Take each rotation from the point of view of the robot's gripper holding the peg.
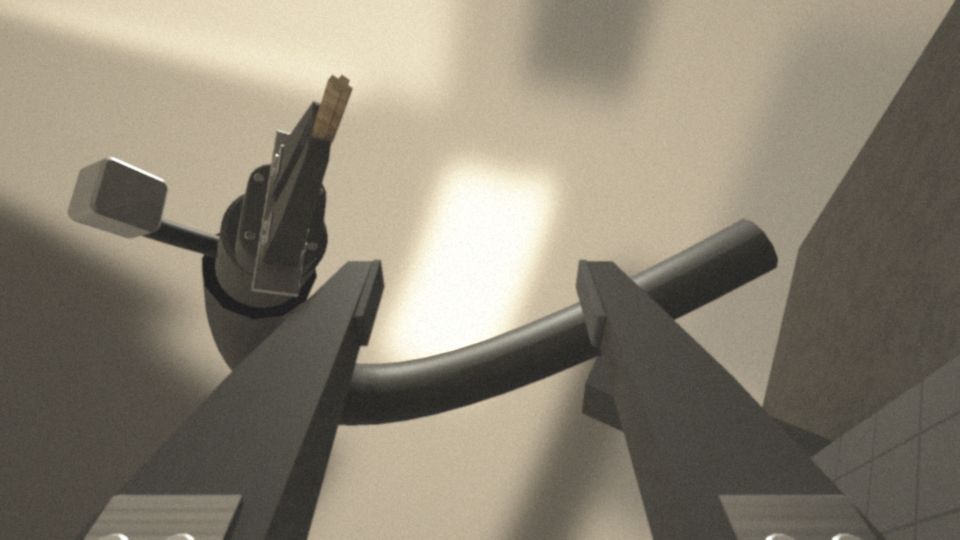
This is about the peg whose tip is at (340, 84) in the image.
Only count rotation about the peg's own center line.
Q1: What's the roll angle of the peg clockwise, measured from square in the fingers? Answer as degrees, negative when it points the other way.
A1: -22

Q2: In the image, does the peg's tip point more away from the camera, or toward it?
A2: toward

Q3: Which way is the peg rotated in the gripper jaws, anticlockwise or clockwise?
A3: anticlockwise
